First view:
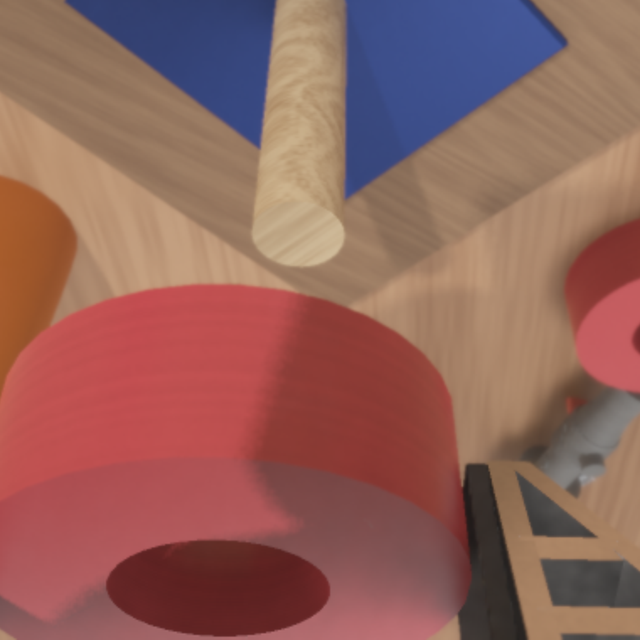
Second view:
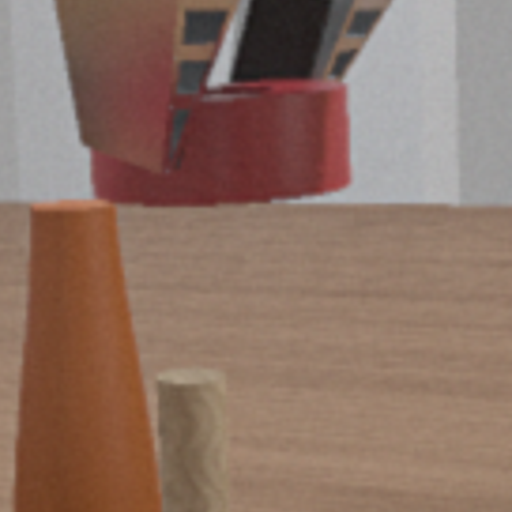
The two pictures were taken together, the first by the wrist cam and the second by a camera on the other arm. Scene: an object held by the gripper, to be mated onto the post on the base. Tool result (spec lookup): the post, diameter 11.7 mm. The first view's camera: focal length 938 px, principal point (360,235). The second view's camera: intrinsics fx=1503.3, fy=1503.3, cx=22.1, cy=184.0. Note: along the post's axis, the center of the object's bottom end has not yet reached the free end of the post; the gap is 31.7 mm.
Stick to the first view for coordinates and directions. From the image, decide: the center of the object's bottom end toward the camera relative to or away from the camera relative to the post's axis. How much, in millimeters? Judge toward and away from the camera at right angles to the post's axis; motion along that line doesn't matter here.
toward, 4.1 mm
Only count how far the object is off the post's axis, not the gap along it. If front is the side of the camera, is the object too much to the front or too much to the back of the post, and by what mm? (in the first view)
Too much to the front, 4.1 mm.
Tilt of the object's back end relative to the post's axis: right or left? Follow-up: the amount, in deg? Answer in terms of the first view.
right, 1 degree
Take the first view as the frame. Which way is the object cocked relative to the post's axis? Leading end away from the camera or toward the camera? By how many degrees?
0 degrees
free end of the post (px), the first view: (298,235)
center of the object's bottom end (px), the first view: (233,428)
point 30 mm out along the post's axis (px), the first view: (286,439)
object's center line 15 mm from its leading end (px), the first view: (221,574)
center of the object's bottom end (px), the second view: (220,188)
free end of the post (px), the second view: (190,375)
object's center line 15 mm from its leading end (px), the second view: (216,100)
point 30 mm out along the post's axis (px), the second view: (183,201)
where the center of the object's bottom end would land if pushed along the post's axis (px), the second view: (227,371)
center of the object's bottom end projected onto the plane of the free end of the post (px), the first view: (256,208)
